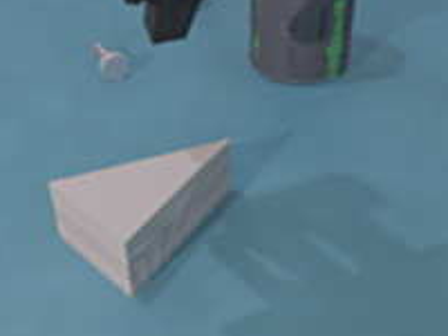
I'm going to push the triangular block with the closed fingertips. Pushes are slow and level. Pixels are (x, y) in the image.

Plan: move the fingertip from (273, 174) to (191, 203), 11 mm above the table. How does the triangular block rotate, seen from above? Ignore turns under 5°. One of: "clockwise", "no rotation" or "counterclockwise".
counterclockwise
